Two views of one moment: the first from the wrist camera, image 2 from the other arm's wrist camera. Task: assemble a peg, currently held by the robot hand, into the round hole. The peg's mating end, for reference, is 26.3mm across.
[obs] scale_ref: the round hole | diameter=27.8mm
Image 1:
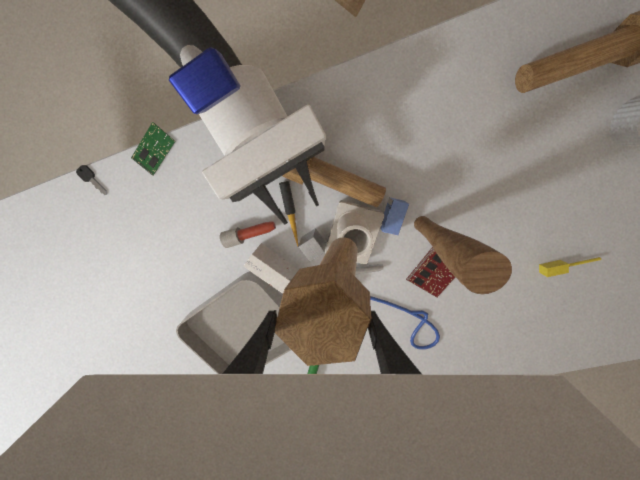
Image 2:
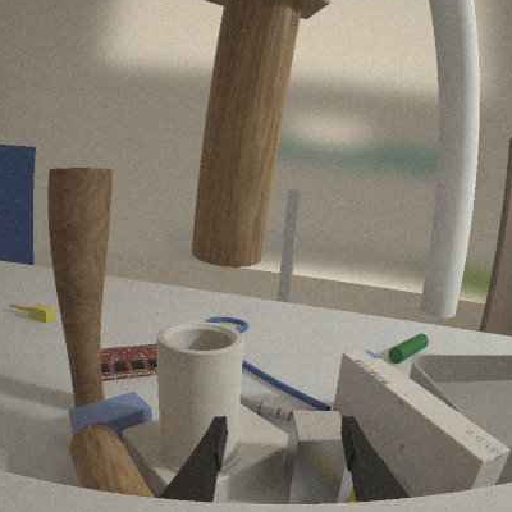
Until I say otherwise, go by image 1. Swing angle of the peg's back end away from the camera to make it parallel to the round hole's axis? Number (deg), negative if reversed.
7

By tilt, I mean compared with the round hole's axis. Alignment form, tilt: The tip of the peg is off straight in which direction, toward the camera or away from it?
The tip is off straight by 7° away from the camera.

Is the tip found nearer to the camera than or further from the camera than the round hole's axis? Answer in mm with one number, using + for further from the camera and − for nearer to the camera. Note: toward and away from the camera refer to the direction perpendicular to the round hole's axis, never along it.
-6.9

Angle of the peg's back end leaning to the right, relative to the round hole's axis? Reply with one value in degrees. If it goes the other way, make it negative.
-6
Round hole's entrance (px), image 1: (355, 242)
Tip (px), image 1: (343, 251)
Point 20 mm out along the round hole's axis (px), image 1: (357, 248)
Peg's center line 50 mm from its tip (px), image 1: (337, 270)
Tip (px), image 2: (226, 254)
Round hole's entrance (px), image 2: (200, 335)
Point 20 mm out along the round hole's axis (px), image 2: (201, 290)
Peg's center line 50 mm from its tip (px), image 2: (244, 119)
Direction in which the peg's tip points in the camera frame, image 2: [-0.15, 0.90, 0.42]
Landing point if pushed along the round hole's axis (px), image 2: (221, 347)
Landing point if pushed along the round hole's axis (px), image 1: (341, 238)
